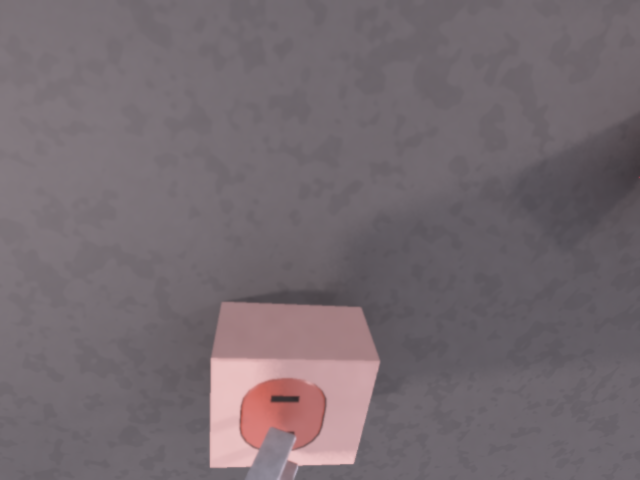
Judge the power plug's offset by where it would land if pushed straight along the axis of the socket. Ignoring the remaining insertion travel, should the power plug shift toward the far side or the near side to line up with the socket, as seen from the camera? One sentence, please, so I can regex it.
It should shift toward the near side.
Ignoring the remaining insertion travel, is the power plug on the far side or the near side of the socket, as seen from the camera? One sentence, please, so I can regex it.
It is on the far side.
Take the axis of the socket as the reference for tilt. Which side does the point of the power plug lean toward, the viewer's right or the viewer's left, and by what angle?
The viewer's right, 25.7°
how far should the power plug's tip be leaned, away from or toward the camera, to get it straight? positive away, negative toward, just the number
+8.2°
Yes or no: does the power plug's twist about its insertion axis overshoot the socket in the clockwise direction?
No
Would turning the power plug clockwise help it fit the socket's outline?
Yes.
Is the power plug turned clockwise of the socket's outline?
No.
